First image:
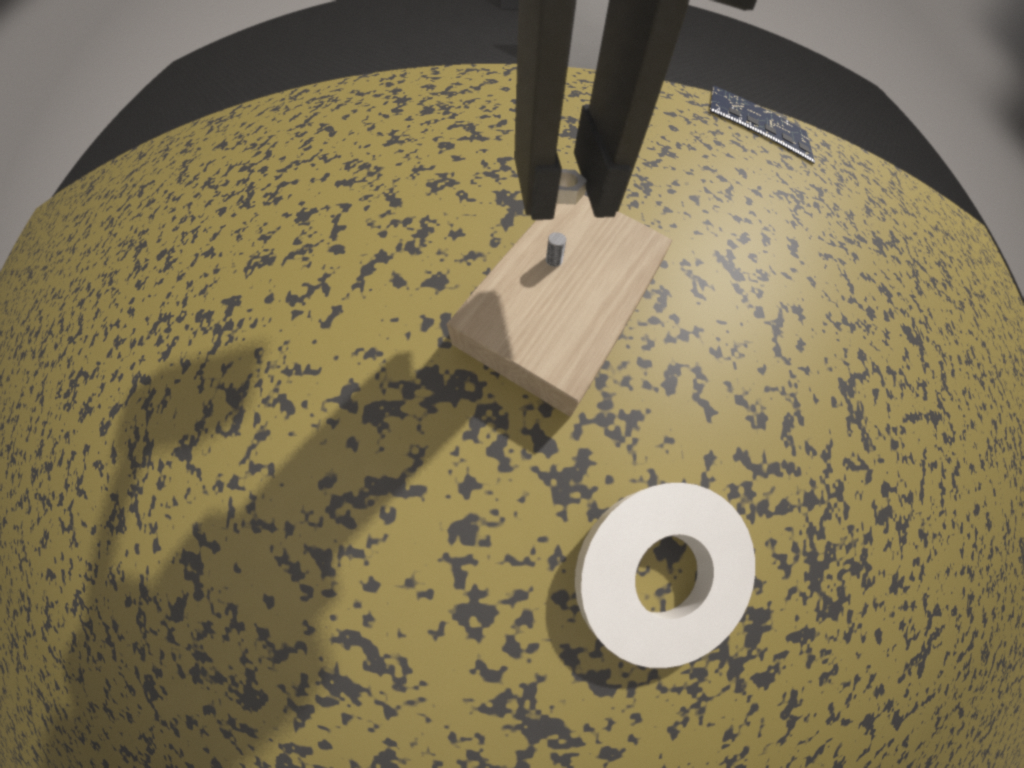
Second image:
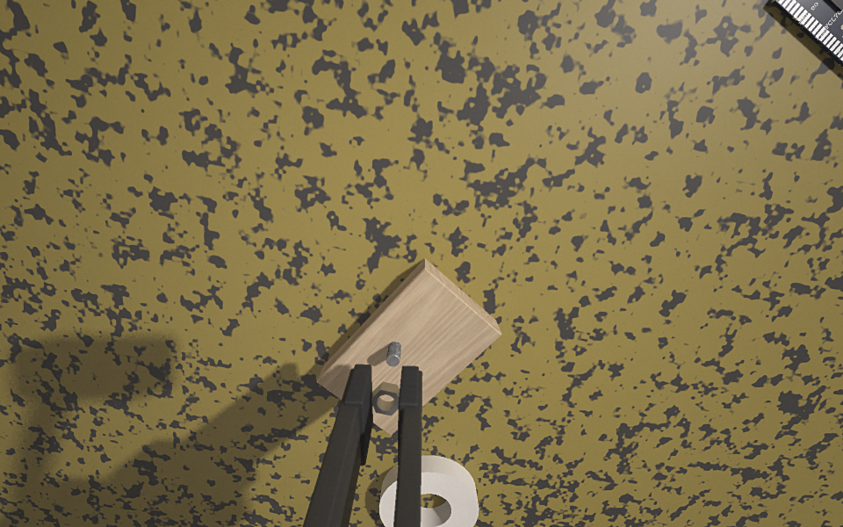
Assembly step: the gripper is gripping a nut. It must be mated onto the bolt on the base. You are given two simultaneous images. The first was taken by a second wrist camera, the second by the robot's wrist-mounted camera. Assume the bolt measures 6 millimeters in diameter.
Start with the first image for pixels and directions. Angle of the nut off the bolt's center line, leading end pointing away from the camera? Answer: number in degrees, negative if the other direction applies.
-2
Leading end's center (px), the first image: (564, 193)
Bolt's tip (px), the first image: (557, 238)
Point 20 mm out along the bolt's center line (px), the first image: (564, 191)
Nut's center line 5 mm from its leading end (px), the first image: (566, 179)
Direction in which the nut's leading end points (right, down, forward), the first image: [0.02, 0.39, 0.92]
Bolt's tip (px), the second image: (392, 360)
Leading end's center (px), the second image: (387, 393)
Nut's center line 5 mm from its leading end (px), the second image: (385, 402)
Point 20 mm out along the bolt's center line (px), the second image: (388, 392)
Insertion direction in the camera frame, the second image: [0.01, -0.30, 0.95]
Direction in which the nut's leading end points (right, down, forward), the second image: [0.04, -0.26, 0.96]
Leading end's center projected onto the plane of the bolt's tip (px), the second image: (392, 362)
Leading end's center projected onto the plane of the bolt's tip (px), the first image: (557, 240)
